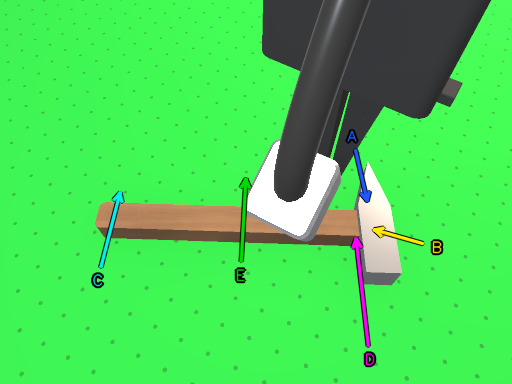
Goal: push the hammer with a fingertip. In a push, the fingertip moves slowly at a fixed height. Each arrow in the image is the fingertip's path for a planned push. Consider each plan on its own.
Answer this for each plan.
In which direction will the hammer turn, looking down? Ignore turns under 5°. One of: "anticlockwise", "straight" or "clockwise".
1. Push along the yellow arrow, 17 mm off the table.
straight
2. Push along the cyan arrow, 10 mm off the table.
clockwise
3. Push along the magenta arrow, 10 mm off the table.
straight
